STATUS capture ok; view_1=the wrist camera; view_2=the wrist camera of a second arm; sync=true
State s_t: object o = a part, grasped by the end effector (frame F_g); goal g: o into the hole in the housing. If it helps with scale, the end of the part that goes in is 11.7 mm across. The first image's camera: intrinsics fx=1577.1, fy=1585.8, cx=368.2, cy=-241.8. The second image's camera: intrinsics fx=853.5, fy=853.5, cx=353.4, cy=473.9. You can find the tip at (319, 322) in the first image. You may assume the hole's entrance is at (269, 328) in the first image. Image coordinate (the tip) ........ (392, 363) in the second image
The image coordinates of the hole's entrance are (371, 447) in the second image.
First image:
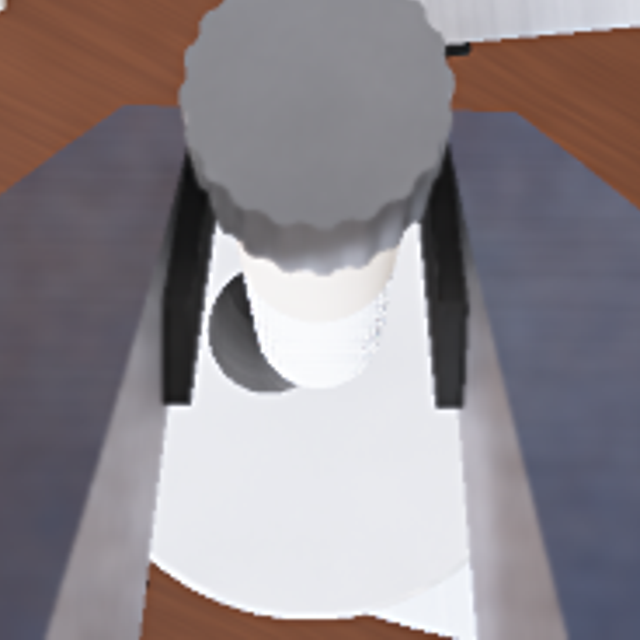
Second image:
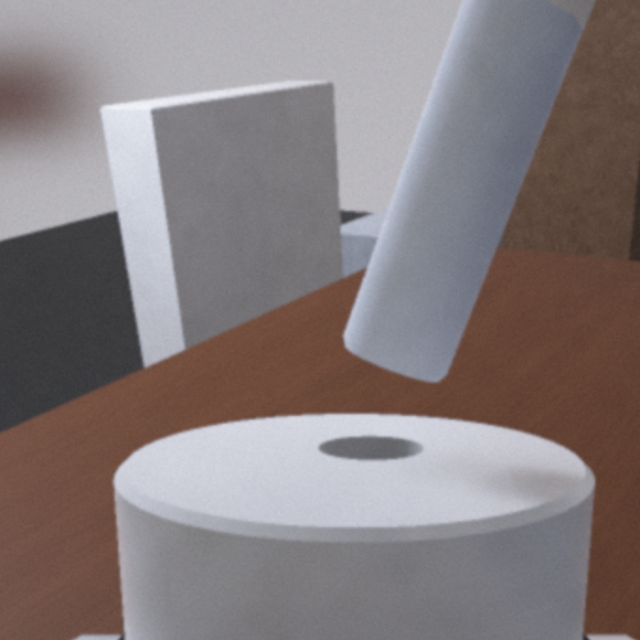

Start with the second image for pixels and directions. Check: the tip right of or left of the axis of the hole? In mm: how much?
right, 2 mm
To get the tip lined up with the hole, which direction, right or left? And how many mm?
left, 2 mm
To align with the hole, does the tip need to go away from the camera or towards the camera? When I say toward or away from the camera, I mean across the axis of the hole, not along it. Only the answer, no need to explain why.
away
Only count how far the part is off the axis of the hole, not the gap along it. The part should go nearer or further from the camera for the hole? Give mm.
Further, 5 mm.
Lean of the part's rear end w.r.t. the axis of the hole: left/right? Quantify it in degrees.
right, 20°
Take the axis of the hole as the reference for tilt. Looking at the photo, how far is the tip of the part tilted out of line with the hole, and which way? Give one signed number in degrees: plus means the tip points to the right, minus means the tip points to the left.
-20°
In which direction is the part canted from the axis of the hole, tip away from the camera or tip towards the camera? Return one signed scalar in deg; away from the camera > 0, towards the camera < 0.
+1
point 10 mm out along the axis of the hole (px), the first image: (265, 350)
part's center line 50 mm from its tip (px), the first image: (318, 191)
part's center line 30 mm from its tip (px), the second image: (500, 74)
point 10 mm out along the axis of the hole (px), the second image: (371, 361)
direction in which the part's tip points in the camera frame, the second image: [-0.34, 0.90, 0.27]
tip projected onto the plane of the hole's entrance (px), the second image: (390, 458)
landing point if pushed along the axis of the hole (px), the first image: (319, 301)
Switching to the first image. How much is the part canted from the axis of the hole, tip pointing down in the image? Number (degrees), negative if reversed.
+20
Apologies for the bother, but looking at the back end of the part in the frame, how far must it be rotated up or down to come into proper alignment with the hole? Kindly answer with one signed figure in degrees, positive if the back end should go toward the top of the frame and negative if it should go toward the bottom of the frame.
-20°
